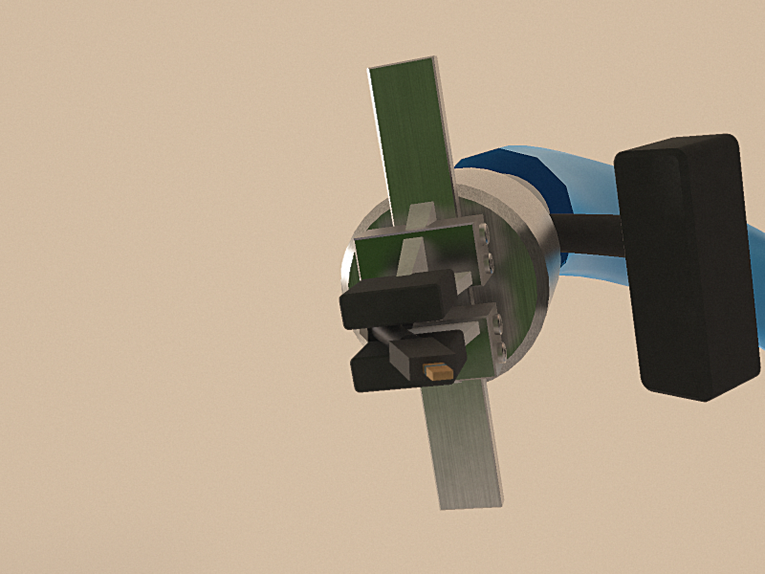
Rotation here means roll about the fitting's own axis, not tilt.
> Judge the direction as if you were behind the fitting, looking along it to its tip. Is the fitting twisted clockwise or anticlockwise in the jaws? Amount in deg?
anticlockwise, 7 deg
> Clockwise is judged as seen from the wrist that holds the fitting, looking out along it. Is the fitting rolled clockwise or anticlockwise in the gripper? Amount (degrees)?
anticlockwise, 7 deg
